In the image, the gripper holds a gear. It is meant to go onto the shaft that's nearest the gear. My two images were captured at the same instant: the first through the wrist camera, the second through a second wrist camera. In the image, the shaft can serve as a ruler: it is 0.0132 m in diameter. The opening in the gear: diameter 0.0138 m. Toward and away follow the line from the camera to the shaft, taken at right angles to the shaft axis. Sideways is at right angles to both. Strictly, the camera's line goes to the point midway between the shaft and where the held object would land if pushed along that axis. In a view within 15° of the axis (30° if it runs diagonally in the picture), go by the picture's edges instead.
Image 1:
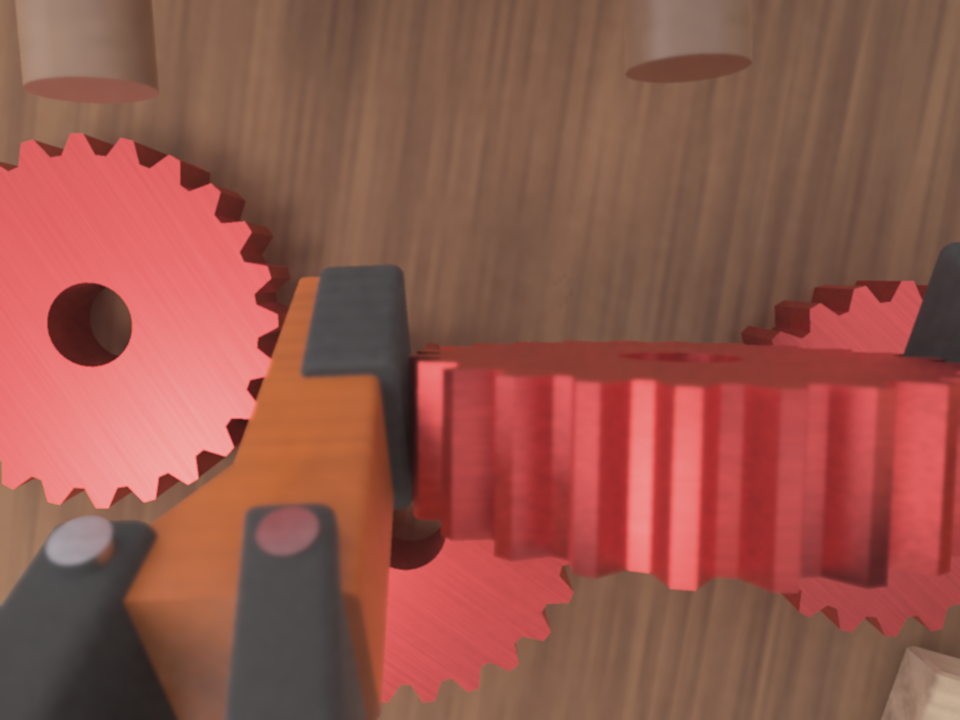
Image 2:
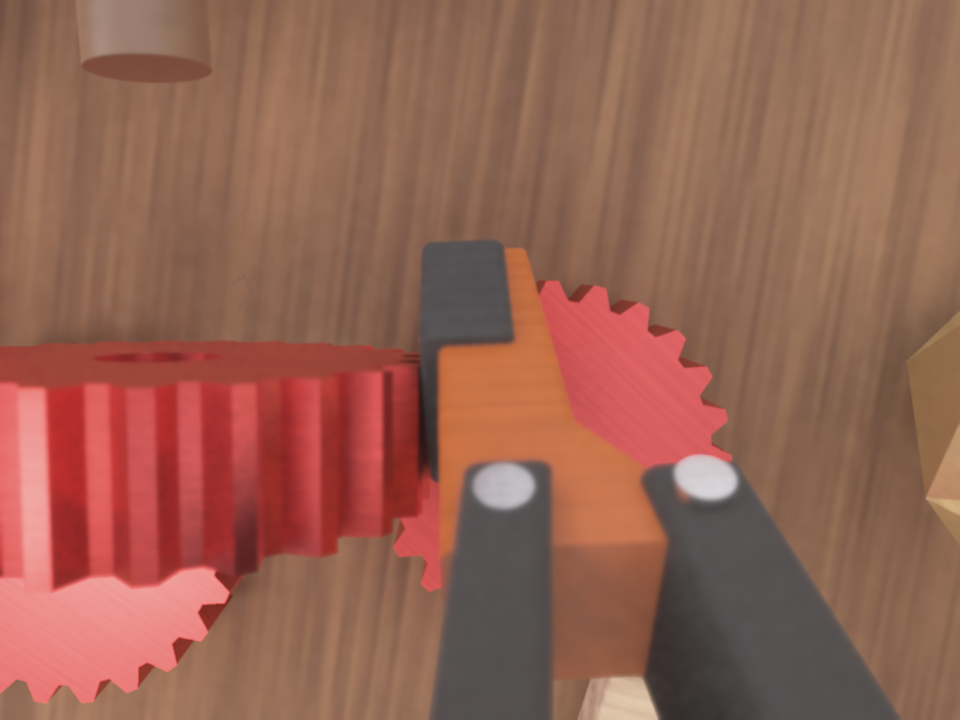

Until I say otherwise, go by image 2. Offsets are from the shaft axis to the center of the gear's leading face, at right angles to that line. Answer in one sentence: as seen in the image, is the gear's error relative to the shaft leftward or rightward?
Its error is leftward.

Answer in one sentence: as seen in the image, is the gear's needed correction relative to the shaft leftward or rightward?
Its needed correction is rightward.

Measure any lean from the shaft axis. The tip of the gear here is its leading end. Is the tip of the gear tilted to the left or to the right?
The tip is tilted to the right.
